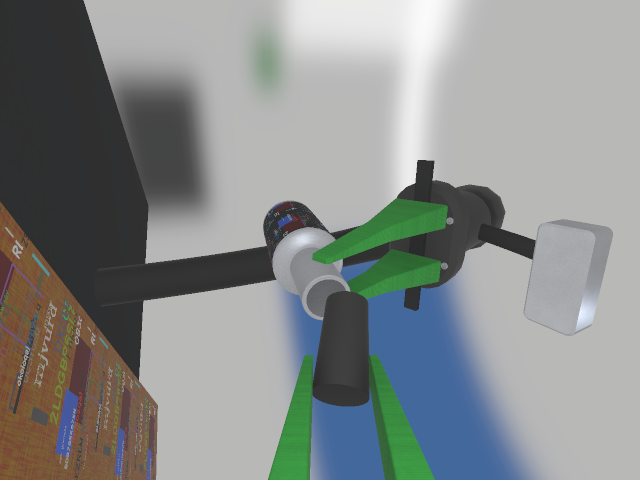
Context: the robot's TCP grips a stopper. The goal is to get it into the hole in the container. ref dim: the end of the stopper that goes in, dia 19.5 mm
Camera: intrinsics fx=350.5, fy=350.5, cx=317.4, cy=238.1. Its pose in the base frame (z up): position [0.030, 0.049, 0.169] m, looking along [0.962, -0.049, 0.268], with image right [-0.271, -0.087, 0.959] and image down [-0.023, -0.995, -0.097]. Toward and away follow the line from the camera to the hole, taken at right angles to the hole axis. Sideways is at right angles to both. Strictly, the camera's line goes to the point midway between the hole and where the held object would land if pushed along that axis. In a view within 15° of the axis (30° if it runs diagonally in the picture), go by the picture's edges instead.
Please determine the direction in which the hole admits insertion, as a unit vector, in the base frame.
[0.96, 0.28, 0.07]
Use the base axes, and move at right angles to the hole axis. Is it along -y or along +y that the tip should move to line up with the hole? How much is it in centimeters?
-y, 0.49 cm
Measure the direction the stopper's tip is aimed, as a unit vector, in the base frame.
[0.65, 0.67, 0.37]
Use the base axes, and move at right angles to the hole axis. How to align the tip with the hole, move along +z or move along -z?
-z
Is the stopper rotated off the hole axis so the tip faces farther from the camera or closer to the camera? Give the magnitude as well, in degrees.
closer, 18 degrees
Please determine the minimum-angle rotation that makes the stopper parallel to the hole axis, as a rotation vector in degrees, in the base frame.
[-3, 19, -28]
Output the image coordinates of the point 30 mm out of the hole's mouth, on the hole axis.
(345, 333)
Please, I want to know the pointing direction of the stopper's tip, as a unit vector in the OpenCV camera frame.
[0.12, -0.72, 0.69]
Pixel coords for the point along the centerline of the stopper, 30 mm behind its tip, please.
(341, 371)
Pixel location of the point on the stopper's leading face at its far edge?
(356, 314)
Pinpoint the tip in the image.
(347, 303)
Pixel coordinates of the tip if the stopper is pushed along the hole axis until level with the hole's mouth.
(337, 287)
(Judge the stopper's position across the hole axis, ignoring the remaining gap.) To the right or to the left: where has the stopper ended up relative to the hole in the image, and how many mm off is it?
To the right, 6.8 mm
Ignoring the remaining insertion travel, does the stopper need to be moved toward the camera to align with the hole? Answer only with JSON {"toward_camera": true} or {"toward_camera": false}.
{"toward_camera": false}
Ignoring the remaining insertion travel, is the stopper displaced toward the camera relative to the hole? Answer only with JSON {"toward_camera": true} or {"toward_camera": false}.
{"toward_camera": true}
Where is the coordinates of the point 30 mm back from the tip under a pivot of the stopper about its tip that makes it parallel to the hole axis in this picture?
(372, 344)
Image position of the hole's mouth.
(326, 298)
